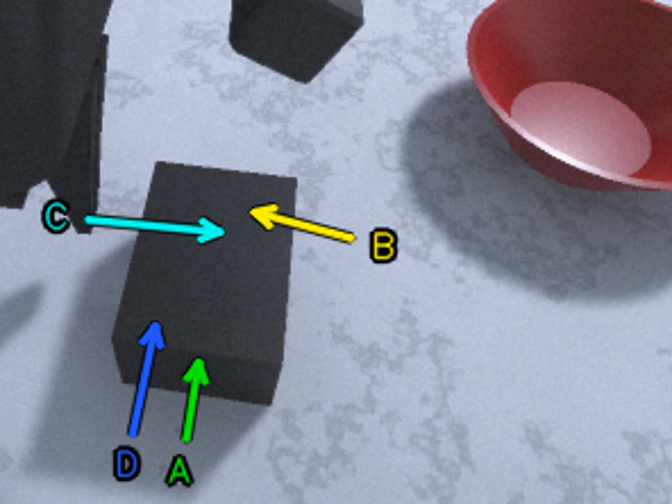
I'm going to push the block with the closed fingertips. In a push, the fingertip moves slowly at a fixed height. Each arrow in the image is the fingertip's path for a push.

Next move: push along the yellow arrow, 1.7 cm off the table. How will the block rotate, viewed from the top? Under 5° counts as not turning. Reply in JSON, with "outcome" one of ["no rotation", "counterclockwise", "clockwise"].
{"outcome": "counterclockwise"}
